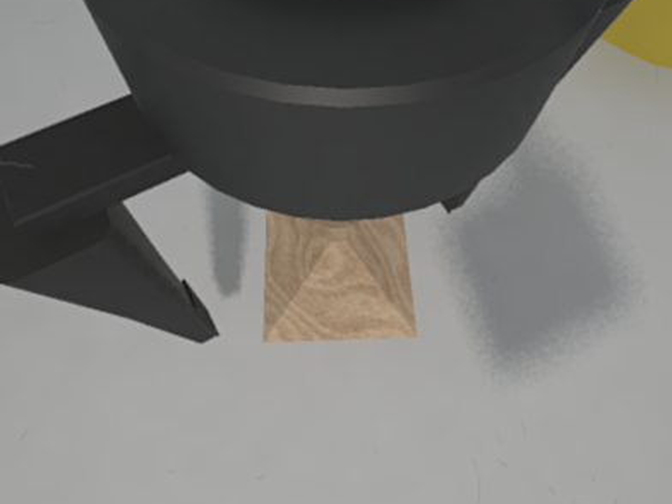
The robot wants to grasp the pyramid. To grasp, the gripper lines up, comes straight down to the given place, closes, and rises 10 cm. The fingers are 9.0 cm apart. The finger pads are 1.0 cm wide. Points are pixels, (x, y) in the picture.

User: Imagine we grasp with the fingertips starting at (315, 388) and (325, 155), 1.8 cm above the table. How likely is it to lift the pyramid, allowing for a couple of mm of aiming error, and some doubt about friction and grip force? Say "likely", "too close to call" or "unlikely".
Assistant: unlikely
